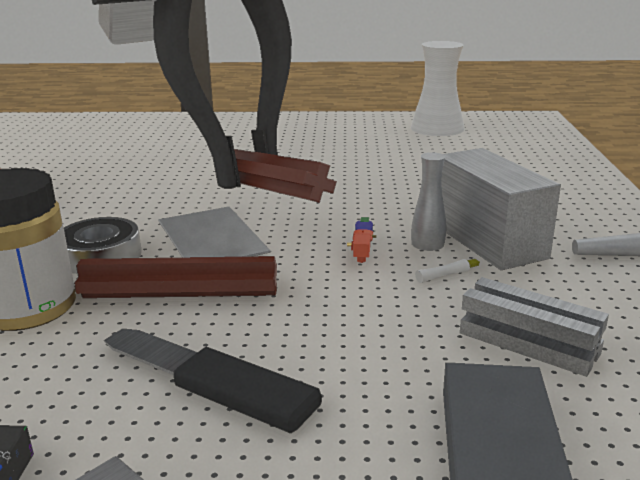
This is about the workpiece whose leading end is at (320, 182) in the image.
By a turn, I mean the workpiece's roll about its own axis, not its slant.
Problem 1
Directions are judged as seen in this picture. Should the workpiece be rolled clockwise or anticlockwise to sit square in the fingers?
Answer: anticlockwise
